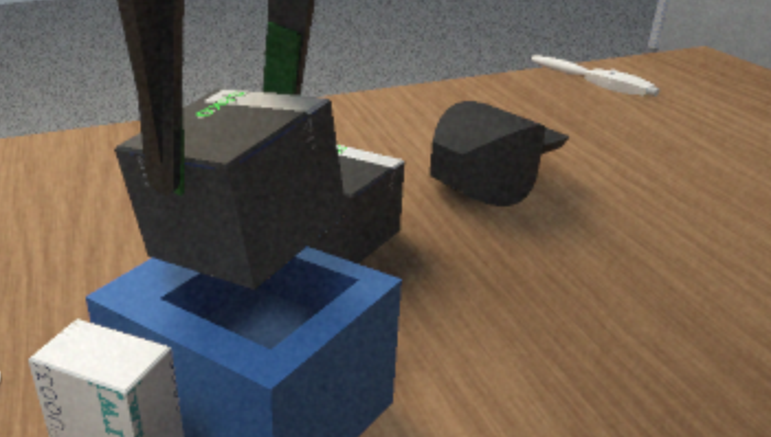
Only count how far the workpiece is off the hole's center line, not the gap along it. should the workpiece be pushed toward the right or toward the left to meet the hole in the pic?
toward the right
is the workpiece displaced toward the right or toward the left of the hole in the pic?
toward the left
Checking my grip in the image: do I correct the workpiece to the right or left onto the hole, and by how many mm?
Right, 3 mm
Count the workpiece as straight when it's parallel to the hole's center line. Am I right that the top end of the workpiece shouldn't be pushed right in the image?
No
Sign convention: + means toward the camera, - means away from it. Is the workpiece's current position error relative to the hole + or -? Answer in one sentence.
The error is -.
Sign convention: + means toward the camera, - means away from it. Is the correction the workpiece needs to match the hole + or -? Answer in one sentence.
The correction is +.
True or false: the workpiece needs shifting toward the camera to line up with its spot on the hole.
True
